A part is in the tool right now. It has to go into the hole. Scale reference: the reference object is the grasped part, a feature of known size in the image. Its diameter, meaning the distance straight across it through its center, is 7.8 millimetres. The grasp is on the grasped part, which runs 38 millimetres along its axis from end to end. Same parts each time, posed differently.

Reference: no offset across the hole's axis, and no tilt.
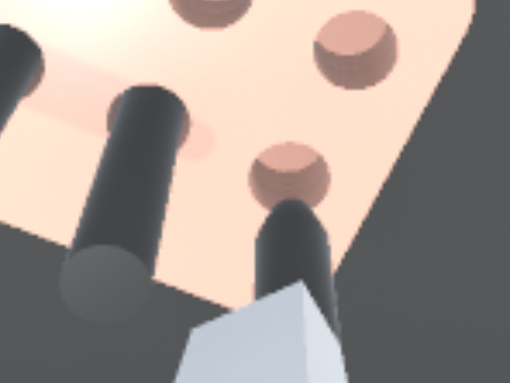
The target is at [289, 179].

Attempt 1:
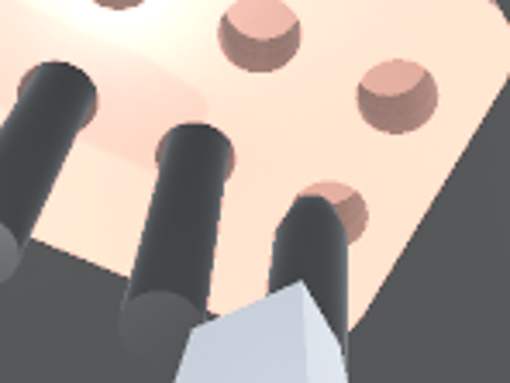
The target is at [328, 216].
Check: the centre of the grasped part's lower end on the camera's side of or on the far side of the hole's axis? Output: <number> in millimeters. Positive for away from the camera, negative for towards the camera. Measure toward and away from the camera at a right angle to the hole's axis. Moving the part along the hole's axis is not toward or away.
-7.4
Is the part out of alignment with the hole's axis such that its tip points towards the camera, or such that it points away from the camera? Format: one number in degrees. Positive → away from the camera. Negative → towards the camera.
-0.4
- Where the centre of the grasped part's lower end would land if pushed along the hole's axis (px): [311, 162]

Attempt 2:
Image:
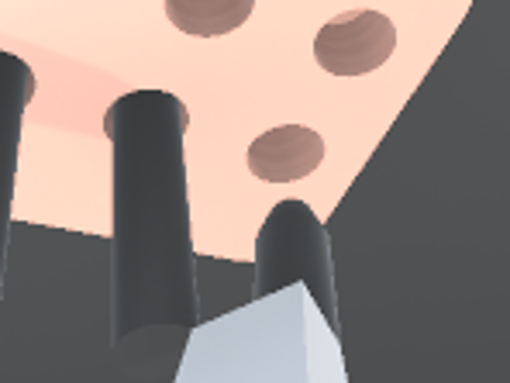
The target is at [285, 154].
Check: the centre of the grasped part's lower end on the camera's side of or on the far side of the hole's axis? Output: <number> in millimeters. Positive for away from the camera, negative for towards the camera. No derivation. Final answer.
-1.8
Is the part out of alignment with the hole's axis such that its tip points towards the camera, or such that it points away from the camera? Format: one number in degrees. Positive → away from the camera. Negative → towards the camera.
17.2
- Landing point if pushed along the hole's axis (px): [275, 145]

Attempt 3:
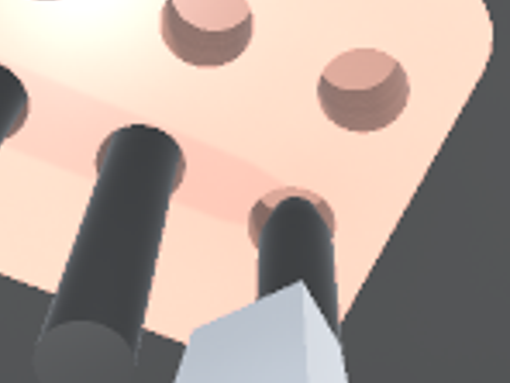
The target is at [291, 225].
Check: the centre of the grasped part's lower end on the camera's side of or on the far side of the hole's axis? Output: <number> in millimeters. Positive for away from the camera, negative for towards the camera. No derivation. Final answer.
-1.3
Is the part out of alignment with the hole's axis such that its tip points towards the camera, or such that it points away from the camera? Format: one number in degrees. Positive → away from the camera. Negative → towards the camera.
0.0
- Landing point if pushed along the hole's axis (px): [295, 215]

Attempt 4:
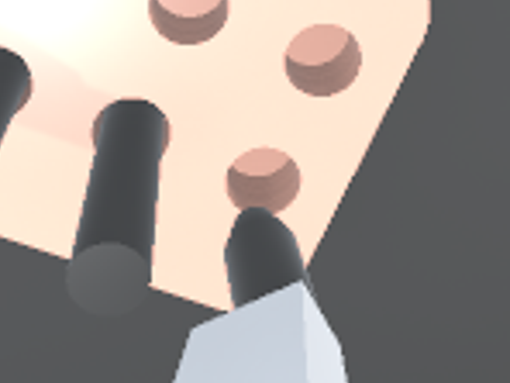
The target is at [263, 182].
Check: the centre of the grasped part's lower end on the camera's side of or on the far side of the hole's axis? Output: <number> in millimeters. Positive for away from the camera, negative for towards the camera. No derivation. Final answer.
-4.0
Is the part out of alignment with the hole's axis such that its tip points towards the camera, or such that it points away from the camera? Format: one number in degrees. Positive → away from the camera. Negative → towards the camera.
0.7
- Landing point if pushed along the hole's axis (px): [247, 155]

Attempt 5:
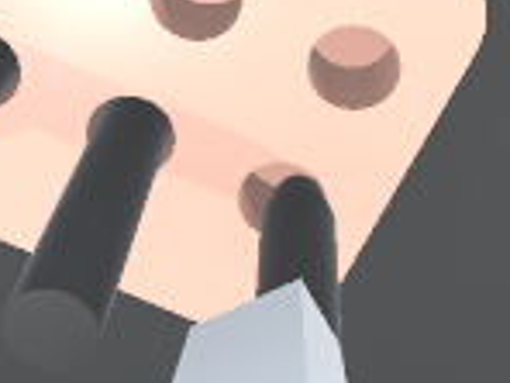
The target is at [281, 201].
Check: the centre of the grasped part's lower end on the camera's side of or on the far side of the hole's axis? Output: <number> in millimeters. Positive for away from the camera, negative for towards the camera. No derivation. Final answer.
-1.4
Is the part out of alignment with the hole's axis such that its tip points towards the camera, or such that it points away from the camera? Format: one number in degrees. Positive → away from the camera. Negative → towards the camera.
-3.8
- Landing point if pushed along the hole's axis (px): [298, 191]
